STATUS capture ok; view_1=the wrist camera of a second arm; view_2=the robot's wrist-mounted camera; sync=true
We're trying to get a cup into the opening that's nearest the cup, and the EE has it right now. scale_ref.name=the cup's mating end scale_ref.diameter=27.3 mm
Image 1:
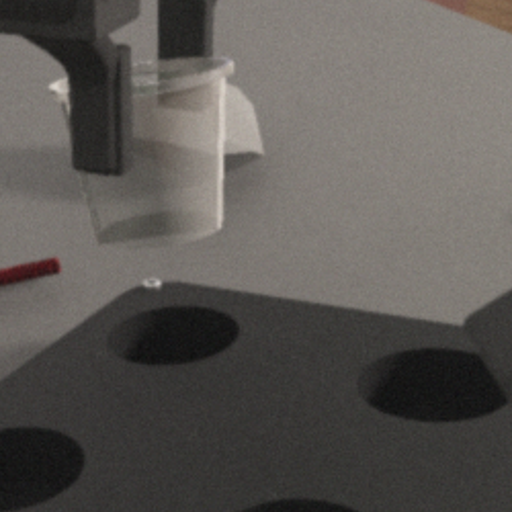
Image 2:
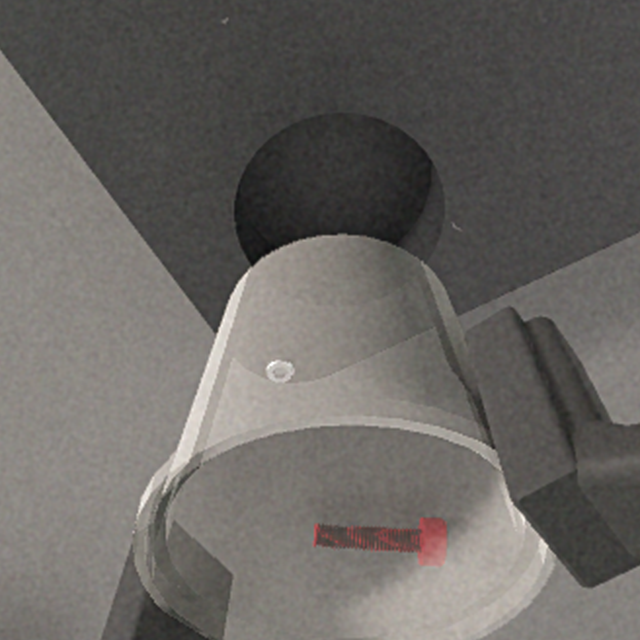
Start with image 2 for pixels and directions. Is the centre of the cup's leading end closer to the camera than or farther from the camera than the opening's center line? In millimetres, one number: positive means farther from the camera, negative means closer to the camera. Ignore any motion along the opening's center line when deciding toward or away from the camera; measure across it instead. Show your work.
Image 2: leading end at (339, 331), opening at (339, 216)
Image 1: leading end at (158, 231), opening at (172, 334)
Let g be the gap along the axis, d the offset away from image 2's camera, and s the offset to the right in image 2
s ≈ -1.7 mm
In image 2 it looks 13.5 mm out along the axis: 0.42 g + 0.91 d + 0.02 s = 13.5
In image 1 it looks 22.3 mm out along the axis: 0.9 g + 0.36 d - 0.24 s = 22.3
Solving: g = 22.5 mm, d = 4.5 mm
Answer: 4.5
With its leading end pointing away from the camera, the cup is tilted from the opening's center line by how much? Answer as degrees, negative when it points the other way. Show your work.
If it were straight, the cup would be seen about 33° from end-on
It's seen about 39° from end-on
Its tail end leans 39 - 33 = 6° farther from the camera, so its leading end points closer to the camera
Answer: -6
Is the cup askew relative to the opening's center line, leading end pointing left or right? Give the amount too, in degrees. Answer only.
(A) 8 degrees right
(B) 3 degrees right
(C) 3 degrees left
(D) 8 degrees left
B
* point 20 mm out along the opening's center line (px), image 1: (164, 249)
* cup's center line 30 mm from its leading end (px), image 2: (345, 538)
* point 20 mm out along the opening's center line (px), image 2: (348, 287)
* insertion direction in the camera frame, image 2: [-0.05, -0.56, 0.83]
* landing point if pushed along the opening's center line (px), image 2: (331, 245)
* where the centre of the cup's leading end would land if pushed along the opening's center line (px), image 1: (167, 325)
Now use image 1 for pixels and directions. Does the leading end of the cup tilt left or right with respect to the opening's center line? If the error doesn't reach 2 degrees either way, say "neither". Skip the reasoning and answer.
neither
